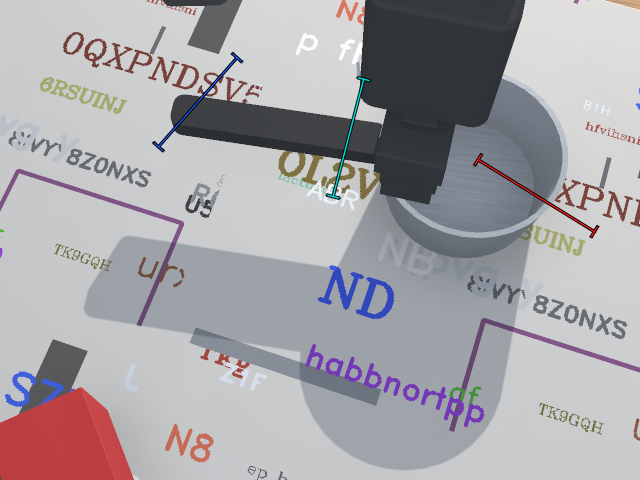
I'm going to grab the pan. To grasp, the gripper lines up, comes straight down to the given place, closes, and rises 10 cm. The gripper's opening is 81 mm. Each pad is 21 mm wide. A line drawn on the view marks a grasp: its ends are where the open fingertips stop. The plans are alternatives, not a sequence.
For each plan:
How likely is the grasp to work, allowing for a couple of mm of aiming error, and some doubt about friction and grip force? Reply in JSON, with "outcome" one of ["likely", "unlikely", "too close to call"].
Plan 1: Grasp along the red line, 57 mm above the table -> {"outcome": "unlikely"}
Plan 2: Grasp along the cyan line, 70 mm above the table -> {"outcome": "unlikely"}
